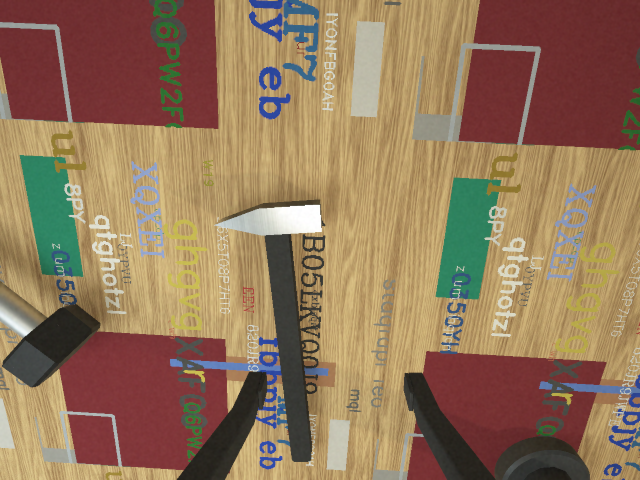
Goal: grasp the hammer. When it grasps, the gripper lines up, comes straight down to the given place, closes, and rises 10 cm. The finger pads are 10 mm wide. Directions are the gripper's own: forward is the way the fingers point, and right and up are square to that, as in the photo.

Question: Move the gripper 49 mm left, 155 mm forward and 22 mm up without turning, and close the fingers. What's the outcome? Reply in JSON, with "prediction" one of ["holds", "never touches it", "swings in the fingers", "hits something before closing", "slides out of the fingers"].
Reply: {"prediction": "holds"}

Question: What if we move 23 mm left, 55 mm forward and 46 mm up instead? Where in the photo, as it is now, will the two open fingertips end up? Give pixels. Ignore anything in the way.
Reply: (240, 255) and (351, 255)

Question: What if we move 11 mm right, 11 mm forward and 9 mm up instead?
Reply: (291, 351) and (422, 352)

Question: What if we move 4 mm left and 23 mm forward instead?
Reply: (266, 353) and (388, 353)

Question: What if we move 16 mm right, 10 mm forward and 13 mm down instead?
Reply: (302, 388) and (430, 389)

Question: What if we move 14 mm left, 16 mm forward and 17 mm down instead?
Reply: (248, 386) and (371, 387)

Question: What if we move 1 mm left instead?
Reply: (266, 380) and (402, 381)

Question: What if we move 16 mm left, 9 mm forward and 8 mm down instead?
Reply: (241, 382) and (368, 383)

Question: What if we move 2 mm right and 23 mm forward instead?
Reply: (277, 352) and (399, 353)
